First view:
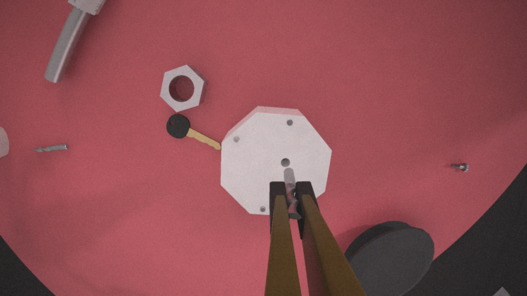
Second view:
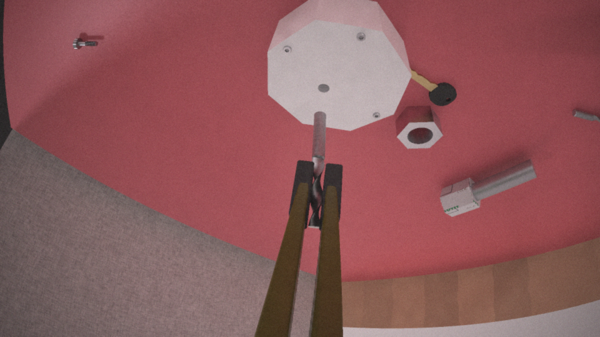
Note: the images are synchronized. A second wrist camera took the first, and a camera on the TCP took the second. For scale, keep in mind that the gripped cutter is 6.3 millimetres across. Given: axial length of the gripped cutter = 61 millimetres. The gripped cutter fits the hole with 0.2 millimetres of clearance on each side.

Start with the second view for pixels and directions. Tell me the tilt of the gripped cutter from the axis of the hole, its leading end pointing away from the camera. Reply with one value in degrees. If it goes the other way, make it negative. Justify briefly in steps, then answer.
Leading end at (320, 114)
50 mm back along its center line: (316, 204)
If it were straight, that would be at (310, 200)
The difference has a component of 3.9 px farther from the camera
At about 0.96 px/mm, that's 3.9 / 0.96 = 4.1 mm
Its tail end leans asin(4.1 / 50) = 5° that way, so its leading end points closer to the camera
So: -5
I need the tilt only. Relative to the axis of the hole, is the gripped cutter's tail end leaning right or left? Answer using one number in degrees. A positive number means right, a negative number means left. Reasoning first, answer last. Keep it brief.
Leading end at (320, 114)
50 mm back along its center line: (316, 204)
If it were straight, that would be at (310, 200)
The difference has a component of 6.7 px right
At about 2.28 px/mm, that's 6.7 / 2.28 = 2.9 mm
Its tail end leans asin(2.9 / 50) = 3° that way, so its leading end points left
So: +3
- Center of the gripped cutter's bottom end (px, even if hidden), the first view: (288, 172)
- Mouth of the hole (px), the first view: (285, 162)
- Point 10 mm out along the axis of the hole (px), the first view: (286, 167)
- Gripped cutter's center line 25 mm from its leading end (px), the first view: (290, 185)
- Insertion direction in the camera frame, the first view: [0.00, -0.29, 0.96]
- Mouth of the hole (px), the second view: (323, 88)
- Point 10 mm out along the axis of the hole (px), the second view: (322, 100)
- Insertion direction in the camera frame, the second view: [0.13, -0.85, 0.52]
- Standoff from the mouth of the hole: 19.7 mm
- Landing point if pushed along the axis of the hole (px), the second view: (322, 89)
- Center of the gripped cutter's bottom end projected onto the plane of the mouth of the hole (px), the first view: (286, 161)
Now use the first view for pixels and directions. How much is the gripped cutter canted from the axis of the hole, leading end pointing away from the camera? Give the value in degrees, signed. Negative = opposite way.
+5
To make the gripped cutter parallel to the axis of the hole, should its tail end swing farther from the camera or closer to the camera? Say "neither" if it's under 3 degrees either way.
Farther
